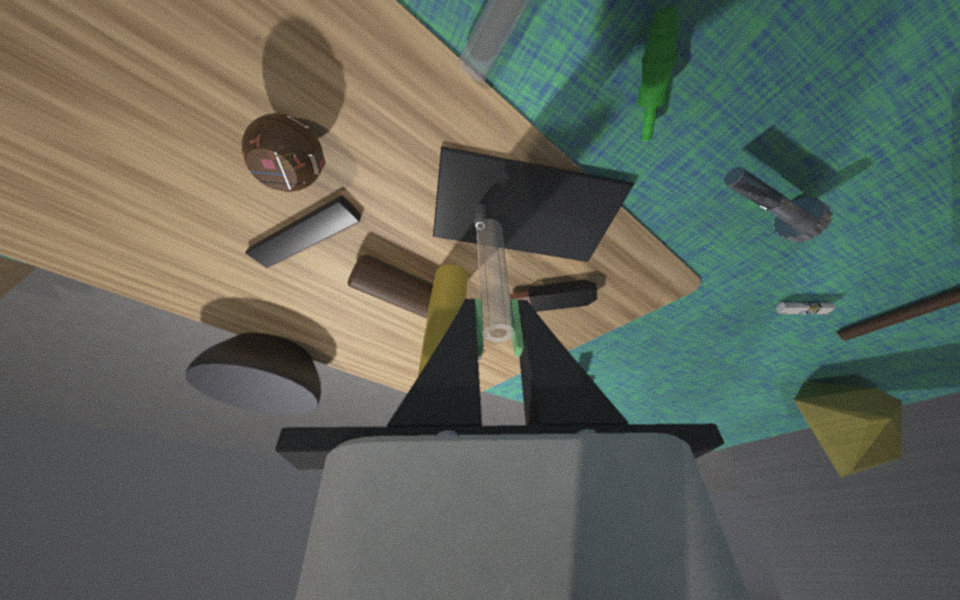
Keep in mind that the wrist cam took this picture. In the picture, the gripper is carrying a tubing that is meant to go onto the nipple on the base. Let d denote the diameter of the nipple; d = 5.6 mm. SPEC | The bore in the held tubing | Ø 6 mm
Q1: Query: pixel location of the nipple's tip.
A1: [480, 225]

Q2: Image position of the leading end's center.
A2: [489, 228]

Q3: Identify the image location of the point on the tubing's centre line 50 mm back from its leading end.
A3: [497, 321]

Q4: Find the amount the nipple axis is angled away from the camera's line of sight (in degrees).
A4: 39.9°

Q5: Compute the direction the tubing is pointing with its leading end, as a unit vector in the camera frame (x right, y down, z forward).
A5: [-0.04, -0.78, 0.63]

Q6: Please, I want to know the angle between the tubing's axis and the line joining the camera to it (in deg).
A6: 40.0°

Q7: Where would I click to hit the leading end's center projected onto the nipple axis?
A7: [479, 234]

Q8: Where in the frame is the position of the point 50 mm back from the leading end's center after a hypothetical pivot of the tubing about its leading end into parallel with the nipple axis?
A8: [484, 322]

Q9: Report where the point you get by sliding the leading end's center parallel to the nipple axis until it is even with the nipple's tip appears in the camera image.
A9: [489, 219]

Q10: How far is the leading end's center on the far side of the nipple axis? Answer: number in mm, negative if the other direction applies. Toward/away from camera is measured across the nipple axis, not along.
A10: -3.8

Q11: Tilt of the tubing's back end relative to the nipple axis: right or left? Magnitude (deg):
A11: right, 5.3°

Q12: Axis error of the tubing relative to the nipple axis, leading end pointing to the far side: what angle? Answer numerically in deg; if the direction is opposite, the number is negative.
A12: 0.7
